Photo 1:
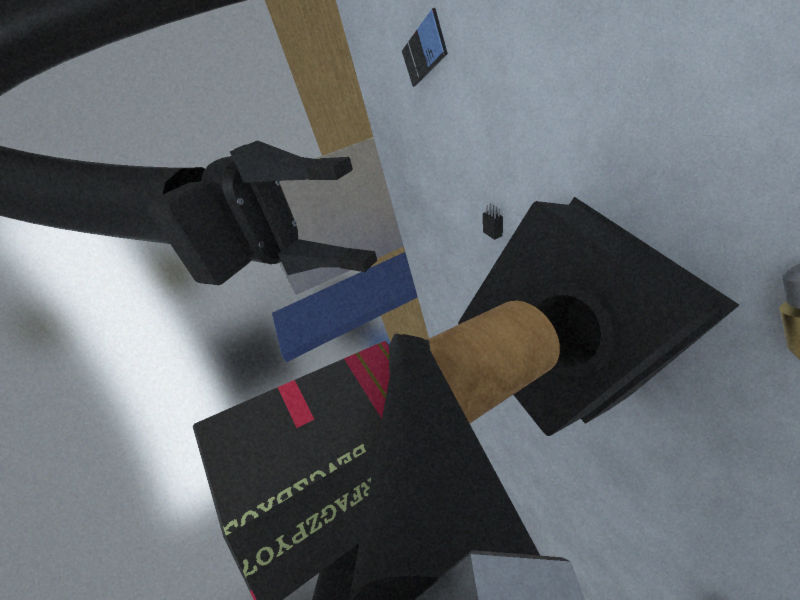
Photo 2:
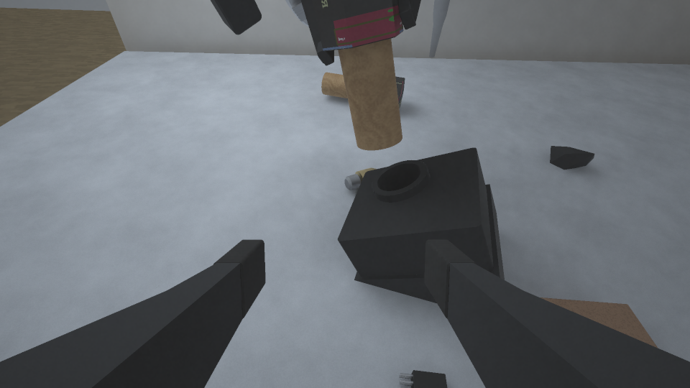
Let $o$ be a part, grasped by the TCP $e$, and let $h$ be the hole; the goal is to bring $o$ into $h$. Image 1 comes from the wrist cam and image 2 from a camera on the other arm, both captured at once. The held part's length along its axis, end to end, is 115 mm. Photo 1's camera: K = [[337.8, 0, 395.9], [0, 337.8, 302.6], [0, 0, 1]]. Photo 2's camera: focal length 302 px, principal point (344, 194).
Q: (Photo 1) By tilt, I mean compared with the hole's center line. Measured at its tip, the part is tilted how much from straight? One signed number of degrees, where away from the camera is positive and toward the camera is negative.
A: -8°
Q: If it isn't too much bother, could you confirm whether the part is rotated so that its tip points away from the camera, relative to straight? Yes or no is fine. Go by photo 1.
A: No
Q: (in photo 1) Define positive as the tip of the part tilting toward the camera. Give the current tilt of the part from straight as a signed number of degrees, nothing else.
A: 8
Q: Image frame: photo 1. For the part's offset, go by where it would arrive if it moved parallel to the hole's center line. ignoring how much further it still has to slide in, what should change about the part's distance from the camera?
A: make it farther
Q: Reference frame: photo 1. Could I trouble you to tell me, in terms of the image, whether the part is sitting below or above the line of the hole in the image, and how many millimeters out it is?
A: Above, 1 mm
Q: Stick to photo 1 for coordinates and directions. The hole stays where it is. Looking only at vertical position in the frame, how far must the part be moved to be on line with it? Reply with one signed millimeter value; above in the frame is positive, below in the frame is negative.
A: -1 mm
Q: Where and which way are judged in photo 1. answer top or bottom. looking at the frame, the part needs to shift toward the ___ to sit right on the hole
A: bottom
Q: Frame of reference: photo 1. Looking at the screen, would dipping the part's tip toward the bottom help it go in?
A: Yes
